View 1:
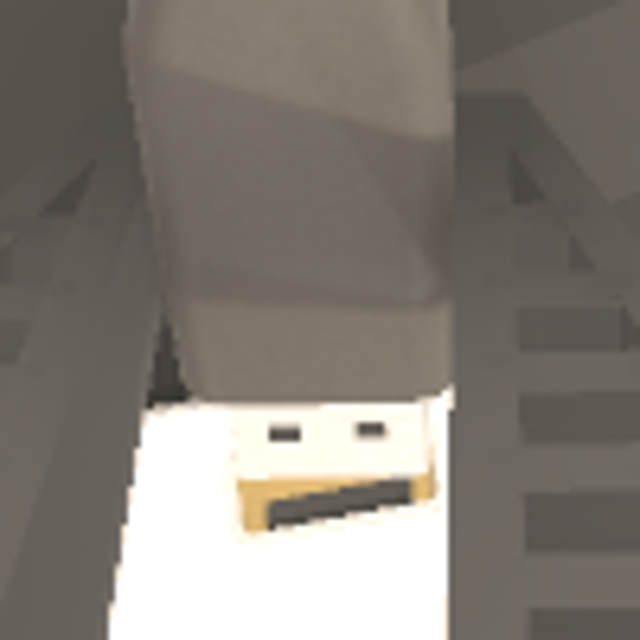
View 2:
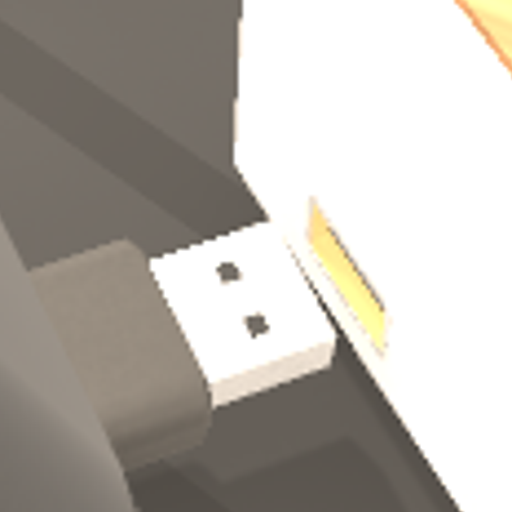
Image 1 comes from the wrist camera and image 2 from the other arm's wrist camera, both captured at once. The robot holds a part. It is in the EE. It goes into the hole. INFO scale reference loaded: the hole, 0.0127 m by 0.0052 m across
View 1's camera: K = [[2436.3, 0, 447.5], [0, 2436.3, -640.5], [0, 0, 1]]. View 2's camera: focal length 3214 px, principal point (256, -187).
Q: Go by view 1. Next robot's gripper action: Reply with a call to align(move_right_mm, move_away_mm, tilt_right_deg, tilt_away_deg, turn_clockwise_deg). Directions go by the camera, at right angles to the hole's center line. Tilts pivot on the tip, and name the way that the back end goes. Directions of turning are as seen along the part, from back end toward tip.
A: align(-0.1, -0.1, 0, 0, -10)

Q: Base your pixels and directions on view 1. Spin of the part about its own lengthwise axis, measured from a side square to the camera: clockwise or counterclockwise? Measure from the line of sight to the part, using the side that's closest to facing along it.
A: Clockwise
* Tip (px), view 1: (333, 444)
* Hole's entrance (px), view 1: (336, 478)
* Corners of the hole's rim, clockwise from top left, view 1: (234, 458), (426, 423), (440, 499), (243, 536)
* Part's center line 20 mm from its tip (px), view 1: (314, 266)
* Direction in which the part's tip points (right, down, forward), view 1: [0.03, 0.79, 0.61]
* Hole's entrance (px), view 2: (346, 276)
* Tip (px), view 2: (302, 291)
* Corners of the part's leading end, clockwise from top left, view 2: (273, 217), (338, 336), (331, 366), (267, 248)
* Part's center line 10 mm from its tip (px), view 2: (191, 330)
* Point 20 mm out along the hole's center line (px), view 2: (123, 354)
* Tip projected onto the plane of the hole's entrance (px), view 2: (346, 276)
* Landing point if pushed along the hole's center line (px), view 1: (337, 477)
